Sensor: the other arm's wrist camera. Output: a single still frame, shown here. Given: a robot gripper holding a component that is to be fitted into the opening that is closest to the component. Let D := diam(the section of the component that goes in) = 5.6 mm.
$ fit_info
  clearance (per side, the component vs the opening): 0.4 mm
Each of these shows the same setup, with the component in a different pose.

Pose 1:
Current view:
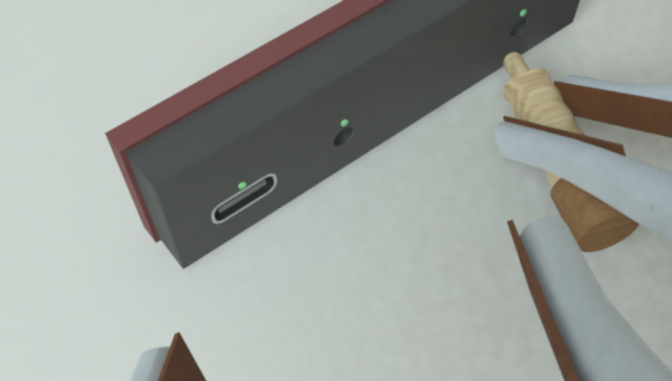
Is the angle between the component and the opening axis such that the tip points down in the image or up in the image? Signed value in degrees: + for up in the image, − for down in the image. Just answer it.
+14
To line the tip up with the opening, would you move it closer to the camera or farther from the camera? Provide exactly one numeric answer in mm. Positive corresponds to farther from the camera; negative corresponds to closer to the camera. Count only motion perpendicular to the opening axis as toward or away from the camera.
+5.2
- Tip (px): (511, 58)
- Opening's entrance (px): (518, 28)
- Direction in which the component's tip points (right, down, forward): [-0.30, -0.82, 0.49]

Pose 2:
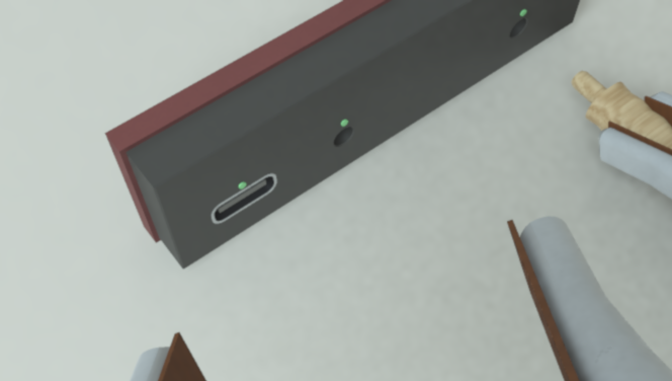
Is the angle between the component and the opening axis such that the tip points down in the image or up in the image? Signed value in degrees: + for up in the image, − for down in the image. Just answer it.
0
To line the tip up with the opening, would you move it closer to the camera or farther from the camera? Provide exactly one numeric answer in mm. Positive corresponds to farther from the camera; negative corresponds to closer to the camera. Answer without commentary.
-3.0
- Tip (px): (577, 77)
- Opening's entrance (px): (518, 28)
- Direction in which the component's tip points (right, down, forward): [-0.61, -0.70, 0.38]

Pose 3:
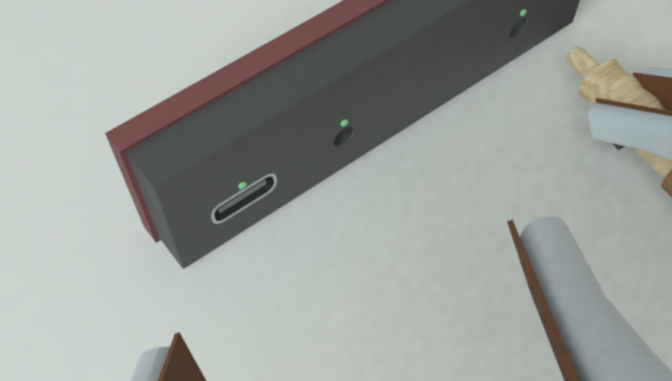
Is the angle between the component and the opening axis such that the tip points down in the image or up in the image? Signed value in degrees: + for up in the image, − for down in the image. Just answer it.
+3
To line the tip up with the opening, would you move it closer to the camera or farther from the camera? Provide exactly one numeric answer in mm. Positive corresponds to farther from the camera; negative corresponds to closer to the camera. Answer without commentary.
-1.0
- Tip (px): (572, 52)
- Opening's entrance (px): (518, 28)
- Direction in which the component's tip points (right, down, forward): [-0.55, -0.73, 0.39]
